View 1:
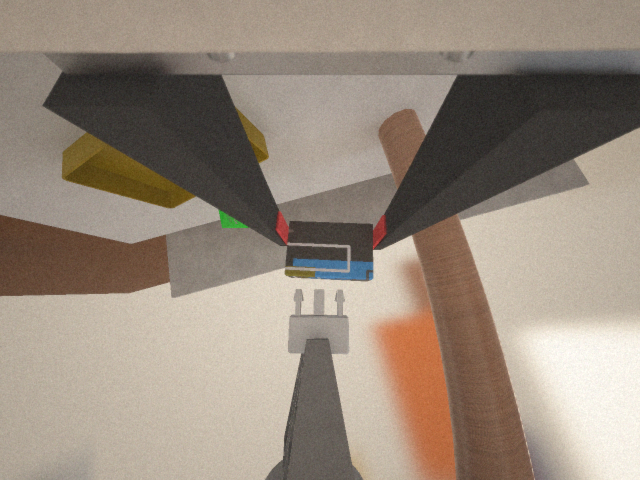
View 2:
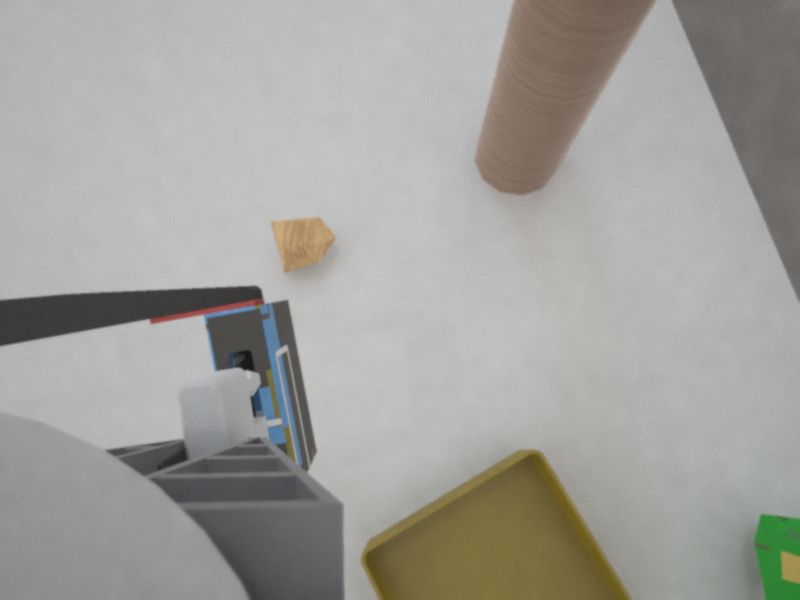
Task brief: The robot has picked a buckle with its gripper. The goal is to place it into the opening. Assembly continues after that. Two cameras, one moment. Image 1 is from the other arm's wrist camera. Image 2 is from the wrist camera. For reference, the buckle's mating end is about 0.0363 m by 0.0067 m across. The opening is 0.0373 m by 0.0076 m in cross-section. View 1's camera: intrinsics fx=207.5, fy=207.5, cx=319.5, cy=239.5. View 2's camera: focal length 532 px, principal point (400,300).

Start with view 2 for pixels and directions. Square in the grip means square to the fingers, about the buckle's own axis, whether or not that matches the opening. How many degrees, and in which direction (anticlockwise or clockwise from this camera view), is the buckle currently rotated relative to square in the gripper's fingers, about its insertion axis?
8°, anticlockwise
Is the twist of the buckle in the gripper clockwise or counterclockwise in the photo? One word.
counterclockwise
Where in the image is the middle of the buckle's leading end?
(256,429)
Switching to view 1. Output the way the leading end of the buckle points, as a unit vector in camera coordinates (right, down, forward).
[0.01, -0.97, 0.24]
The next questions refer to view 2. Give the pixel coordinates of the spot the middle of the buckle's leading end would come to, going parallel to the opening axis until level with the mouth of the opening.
(263,422)
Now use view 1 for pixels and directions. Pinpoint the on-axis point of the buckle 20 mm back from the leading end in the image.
(318,319)
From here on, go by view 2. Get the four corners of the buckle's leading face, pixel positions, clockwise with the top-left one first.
(236,376), (259,372), (276,482), (254,486)
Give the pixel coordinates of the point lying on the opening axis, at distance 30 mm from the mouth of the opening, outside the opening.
(218,440)
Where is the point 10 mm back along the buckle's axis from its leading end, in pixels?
(247,438)
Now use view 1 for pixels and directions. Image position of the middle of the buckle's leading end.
(319,289)
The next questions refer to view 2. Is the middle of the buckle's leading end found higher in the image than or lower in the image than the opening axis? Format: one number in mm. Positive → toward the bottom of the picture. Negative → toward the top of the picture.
3.7
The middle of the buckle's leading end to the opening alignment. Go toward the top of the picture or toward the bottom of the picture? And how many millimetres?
3.7 mm up
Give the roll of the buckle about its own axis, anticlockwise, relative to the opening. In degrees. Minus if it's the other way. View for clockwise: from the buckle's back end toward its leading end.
-1
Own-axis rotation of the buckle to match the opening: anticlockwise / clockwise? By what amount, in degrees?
1° anticlockwise
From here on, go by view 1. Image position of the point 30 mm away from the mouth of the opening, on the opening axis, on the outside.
(323,324)
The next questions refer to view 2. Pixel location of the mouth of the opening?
(250,410)
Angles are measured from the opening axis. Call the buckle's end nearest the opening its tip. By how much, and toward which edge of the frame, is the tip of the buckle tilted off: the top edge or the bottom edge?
2° toward the bottom edge
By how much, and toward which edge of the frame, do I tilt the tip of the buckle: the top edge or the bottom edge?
2° toward the top edge
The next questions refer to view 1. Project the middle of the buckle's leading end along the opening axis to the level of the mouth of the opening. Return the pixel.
(319,278)
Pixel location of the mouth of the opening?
(325,278)
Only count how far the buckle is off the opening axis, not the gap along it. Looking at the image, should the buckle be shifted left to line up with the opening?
No
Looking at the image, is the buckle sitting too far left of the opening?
Yes
